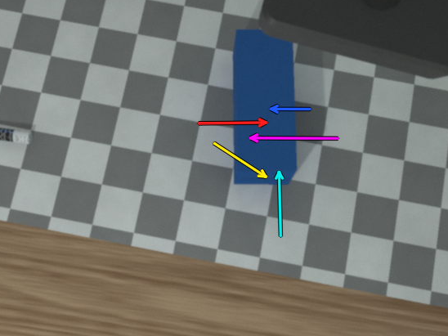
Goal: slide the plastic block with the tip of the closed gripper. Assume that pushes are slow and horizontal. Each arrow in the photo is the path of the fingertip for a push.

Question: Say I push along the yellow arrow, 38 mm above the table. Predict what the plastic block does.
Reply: It slides, and turns counterclockwise by about 20° (seen from above).
